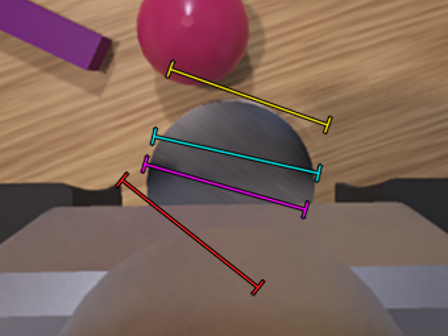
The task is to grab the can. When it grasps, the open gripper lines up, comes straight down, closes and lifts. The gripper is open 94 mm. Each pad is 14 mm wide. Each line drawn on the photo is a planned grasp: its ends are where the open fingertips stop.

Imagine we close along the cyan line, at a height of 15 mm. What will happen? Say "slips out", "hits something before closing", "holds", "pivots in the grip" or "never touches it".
holds
